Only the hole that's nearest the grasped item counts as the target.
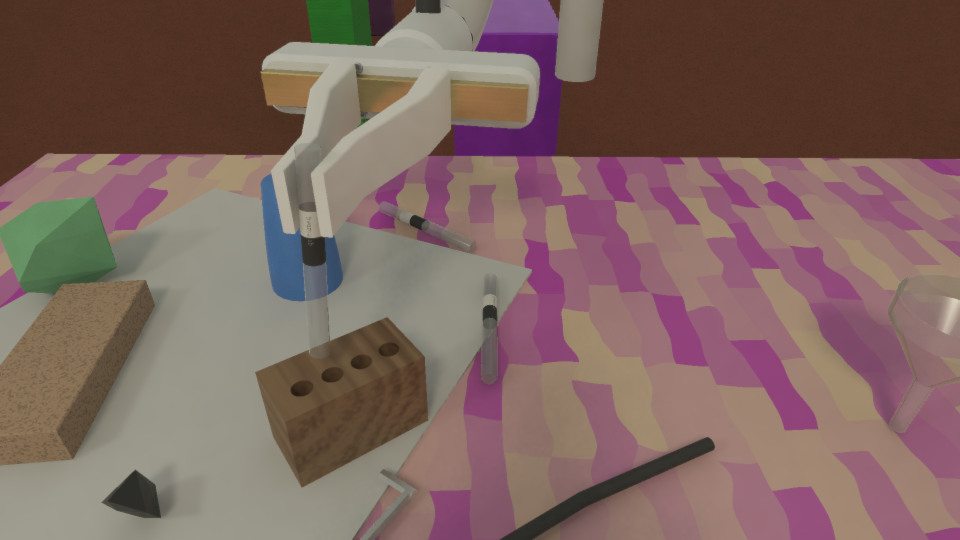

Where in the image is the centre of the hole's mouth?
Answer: [332, 374]

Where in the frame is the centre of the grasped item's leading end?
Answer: [320, 352]

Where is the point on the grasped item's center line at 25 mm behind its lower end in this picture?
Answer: [316, 299]

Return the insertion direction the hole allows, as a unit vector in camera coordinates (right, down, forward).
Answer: [-0.01, 0.82, 0.57]

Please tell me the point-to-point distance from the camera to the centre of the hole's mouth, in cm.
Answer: 25.5 cm

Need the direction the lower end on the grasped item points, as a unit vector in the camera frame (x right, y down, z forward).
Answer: [-0.09, 0.85, 0.51]

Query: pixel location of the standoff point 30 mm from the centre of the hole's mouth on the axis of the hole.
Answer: [322, 317]

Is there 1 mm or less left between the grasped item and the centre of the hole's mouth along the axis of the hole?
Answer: no

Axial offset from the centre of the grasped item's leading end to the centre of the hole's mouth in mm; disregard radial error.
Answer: 13.0 mm

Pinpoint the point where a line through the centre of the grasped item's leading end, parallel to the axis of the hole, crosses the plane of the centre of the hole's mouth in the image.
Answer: [324, 376]

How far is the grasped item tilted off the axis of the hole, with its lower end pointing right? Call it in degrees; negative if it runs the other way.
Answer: -5

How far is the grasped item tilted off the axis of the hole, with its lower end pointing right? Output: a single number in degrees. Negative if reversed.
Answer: -5

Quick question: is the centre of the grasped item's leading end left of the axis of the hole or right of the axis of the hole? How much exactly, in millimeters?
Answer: 3.2 mm left

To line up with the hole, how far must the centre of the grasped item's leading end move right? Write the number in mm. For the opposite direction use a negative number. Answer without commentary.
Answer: +3.2

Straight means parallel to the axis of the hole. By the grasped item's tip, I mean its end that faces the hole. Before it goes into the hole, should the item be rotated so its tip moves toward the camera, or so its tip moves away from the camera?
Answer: It should be rotated so its tip moves away from the camera.

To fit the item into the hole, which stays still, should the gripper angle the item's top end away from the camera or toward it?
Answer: Angle the top end 2 degrees toward the camera.
